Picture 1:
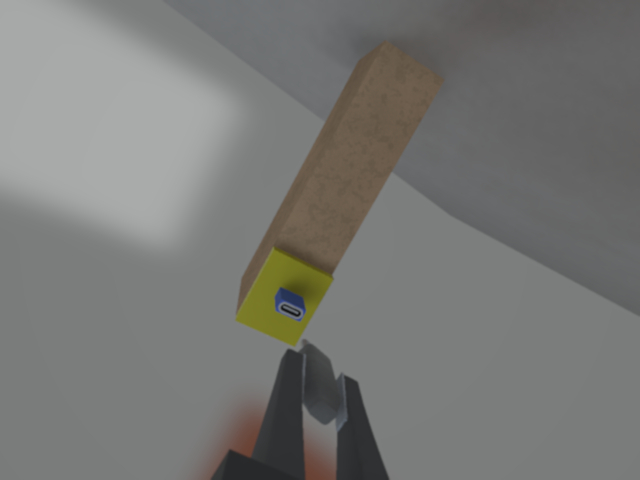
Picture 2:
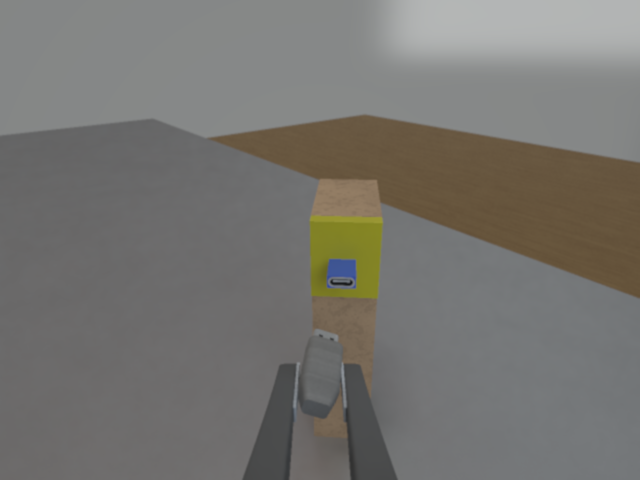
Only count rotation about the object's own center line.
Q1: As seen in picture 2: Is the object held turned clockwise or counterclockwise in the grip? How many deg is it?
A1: Clockwise, 17°

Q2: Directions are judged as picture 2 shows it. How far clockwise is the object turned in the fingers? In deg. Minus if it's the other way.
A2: +17
